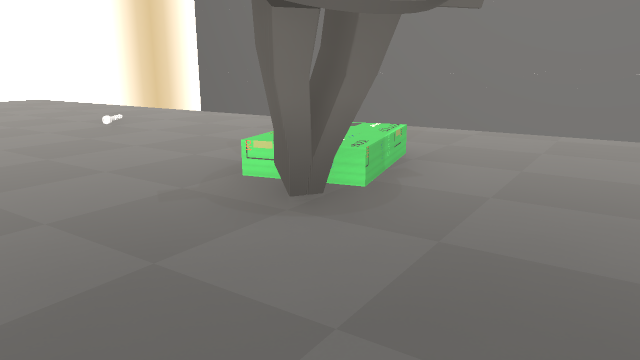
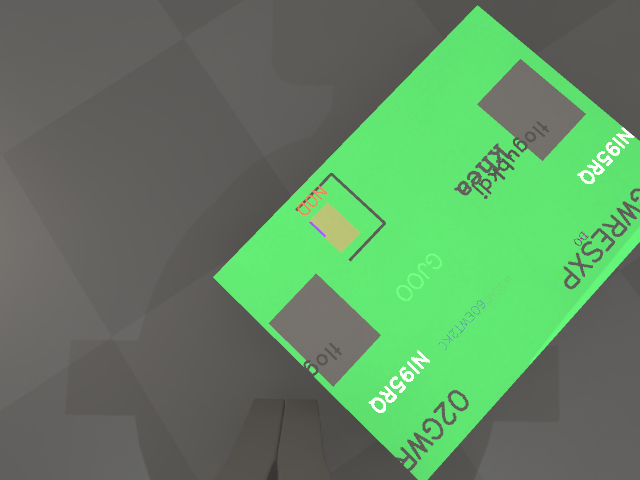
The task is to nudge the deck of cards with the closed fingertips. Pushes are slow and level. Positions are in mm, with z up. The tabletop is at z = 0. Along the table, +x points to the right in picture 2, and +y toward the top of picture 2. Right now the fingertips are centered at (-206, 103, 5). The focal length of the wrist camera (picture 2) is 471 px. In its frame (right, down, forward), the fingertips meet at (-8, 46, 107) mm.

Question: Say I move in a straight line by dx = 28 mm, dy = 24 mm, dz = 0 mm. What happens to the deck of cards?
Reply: It slides, and turns counterclockwise by about 10° (seen from above).
